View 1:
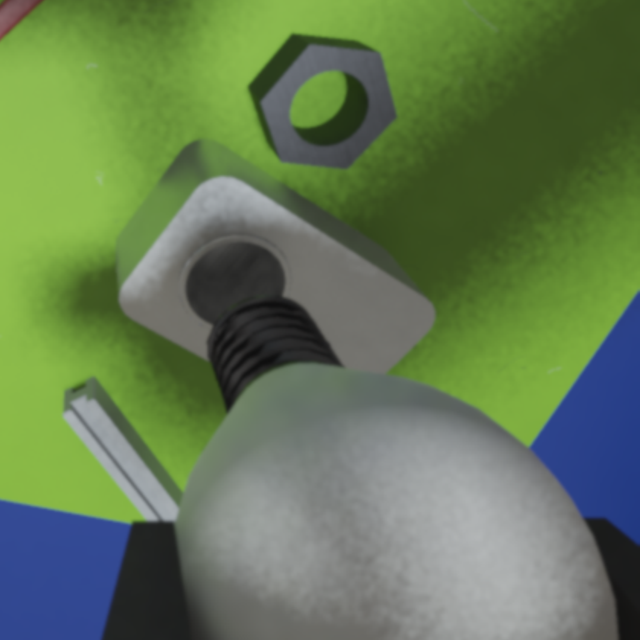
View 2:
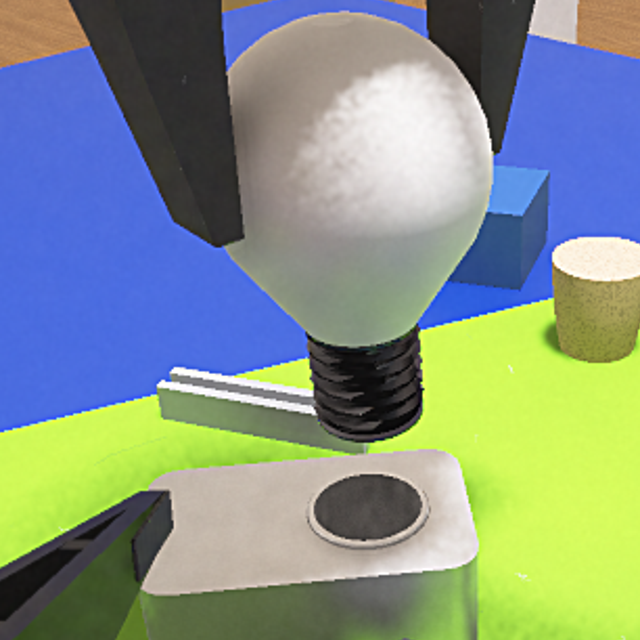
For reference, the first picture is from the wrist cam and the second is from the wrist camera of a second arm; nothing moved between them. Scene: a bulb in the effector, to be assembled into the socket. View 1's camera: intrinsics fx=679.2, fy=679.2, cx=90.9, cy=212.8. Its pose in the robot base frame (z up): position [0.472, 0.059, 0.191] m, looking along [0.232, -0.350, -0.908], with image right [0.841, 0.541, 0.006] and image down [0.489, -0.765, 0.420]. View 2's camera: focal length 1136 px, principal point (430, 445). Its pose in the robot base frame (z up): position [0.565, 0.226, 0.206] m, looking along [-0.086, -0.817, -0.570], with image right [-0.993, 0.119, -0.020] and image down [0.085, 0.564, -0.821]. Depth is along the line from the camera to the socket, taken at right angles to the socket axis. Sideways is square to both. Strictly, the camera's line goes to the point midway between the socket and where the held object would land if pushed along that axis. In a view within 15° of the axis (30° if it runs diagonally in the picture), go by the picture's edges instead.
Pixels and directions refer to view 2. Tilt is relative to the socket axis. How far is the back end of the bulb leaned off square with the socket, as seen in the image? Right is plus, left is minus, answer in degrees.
-2°
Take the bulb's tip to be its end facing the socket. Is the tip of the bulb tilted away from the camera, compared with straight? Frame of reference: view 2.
Yes
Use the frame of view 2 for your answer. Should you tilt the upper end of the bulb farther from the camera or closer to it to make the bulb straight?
farther
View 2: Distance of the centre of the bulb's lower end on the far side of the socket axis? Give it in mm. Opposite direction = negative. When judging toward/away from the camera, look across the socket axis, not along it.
-2.6
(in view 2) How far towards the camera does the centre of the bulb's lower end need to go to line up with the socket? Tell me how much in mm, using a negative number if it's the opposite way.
-2.6
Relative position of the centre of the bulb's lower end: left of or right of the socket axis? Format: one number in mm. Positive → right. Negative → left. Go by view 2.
+2.0
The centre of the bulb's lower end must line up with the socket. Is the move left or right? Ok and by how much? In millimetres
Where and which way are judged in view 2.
left, 2.0 mm
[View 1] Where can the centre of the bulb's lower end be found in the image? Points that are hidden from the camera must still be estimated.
(260, 339)
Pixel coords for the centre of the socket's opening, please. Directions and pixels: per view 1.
(235, 286)
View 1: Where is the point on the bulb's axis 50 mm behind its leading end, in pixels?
(344, 518)
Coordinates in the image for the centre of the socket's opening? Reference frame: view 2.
(367, 506)
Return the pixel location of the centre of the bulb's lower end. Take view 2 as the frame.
(370, 412)
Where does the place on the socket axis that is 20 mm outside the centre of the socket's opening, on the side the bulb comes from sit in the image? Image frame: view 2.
(363, 440)
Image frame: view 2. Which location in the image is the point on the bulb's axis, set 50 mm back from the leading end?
(351, 215)
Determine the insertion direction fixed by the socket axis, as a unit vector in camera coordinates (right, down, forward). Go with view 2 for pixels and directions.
[0.02, 0.82, 0.57]
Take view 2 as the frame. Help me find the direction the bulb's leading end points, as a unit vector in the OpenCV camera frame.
[0.05, 0.80, 0.59]
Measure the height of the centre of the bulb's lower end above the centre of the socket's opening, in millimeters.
29.3 mm
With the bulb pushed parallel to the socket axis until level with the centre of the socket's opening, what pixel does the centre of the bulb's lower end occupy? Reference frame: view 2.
(376, 511)
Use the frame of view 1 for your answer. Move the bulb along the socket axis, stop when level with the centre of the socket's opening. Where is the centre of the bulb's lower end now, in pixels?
(235, 275)
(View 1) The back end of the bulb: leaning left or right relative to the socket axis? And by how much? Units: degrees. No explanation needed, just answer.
right, 2°
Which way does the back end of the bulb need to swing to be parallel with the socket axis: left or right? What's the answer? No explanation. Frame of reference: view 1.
left
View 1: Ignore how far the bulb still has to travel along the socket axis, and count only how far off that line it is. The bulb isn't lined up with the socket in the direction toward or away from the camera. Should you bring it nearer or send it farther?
Farther
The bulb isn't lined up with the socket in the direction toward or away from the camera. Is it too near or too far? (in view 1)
Too near
